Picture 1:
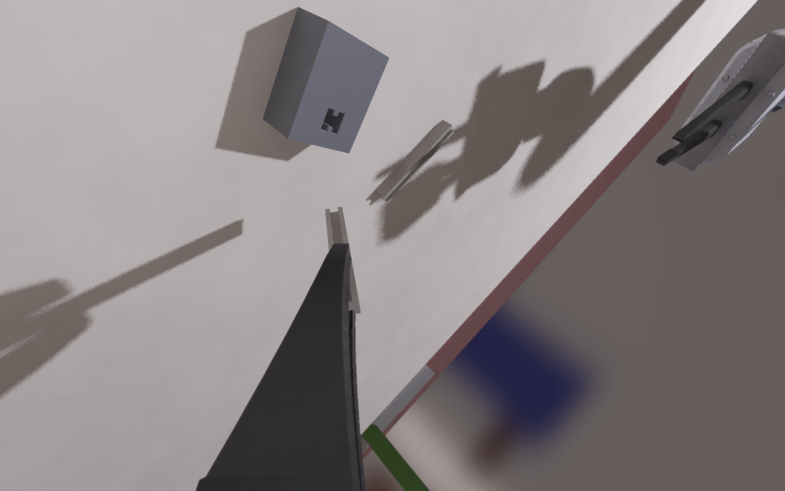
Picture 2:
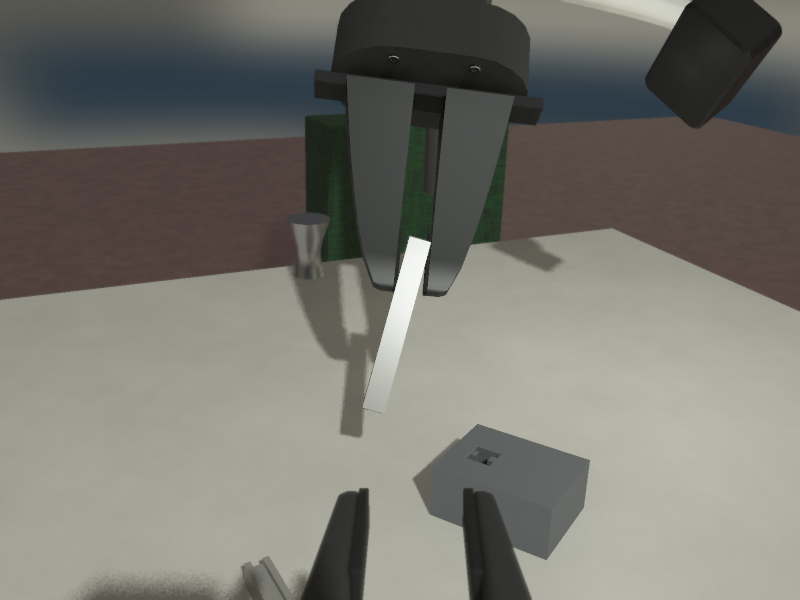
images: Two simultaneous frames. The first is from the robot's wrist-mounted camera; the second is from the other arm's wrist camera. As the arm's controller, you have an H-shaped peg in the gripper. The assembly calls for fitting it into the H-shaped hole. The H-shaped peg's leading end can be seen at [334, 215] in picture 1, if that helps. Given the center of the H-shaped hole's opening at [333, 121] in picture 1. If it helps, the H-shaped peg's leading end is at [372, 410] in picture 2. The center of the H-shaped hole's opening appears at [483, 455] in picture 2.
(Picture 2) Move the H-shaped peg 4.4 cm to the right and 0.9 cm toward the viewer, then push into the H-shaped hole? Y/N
No. Swing the H-shaped peg's tail end 12° to the left and 32° toward the viewer, pivoting on its tip. Roll it 32° clockwise, as seen from its tail end. Then make that move, and push it straight in.
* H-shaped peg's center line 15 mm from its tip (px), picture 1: [336, 229]
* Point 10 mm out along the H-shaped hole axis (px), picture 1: [346, 130]
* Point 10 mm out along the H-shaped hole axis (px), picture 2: [484, 432]
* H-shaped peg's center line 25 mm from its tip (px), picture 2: [389, 349]
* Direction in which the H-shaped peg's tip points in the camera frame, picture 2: [-0.26, 0.95, -0.17]
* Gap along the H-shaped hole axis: 1.2 cm
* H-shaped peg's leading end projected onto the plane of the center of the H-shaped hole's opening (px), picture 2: [372, 437]
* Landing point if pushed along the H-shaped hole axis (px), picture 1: [321, 203]

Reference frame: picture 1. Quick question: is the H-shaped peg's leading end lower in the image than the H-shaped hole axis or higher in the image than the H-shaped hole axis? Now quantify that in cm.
Lower, 3.5 cm
